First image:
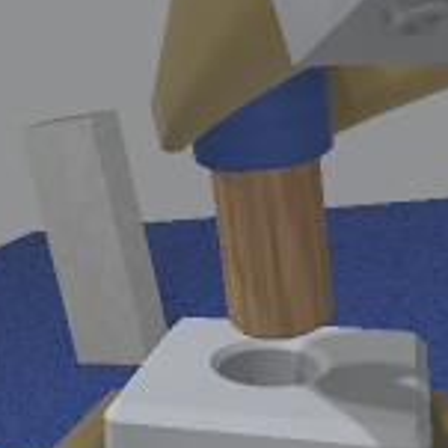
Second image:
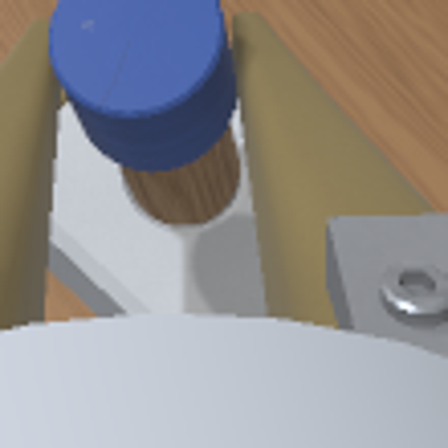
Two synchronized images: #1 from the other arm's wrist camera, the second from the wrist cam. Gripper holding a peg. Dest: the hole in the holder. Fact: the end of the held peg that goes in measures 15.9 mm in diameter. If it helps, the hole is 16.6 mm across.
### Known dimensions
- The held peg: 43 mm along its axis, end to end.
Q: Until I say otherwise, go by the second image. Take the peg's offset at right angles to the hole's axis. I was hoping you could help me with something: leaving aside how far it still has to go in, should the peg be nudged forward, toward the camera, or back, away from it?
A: back
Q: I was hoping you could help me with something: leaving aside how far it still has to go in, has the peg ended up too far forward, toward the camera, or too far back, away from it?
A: forward
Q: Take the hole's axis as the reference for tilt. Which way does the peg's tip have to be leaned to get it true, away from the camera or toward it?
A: Toward
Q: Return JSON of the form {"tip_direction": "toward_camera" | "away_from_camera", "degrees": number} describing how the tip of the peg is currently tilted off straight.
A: {"tip_direction": "away_from_camera", "degrees": 2}
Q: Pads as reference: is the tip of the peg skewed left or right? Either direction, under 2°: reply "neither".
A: Right
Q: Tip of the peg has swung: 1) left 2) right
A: 2
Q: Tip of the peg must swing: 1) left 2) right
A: 1
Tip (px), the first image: (281,318)
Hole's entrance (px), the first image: (270,361)
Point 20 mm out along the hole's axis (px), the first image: (270,238)
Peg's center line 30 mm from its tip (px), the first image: (261,126)
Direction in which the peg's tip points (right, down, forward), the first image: [0.11, 0.96, 0.25]
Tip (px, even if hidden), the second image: (184,170)
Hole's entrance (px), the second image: (185,166)
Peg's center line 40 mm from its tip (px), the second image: (138,39)
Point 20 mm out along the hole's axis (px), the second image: (186,107)
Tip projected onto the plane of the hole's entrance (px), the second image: (183,192)
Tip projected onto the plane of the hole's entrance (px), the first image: (281,370)
